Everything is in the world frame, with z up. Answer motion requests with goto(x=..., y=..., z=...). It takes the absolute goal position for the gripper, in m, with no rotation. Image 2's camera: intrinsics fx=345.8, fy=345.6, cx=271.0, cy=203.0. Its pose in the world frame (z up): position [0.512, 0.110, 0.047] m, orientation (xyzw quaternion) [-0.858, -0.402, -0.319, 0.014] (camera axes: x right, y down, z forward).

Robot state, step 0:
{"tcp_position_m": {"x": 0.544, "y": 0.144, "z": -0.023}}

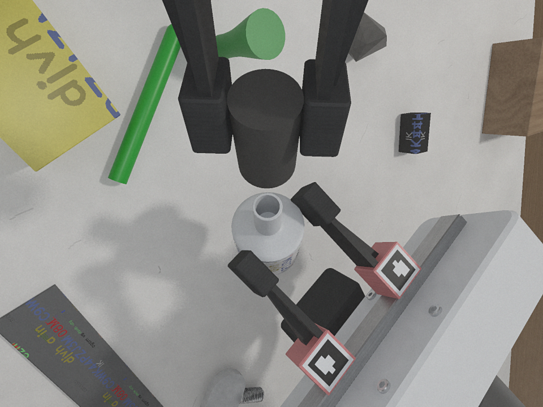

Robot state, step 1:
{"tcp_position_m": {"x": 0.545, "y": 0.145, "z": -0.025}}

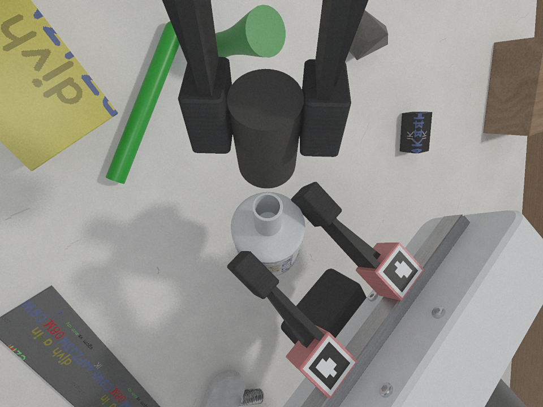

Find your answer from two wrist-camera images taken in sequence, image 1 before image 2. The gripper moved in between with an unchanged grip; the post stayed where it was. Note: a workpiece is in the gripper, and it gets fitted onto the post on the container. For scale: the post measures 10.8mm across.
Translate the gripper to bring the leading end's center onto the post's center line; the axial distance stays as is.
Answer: goto(x=0.546, y=0.143, z=-0.024)
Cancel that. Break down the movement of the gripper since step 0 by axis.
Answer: {"x": 0.001, "y": 0.001, "z": -0.002}
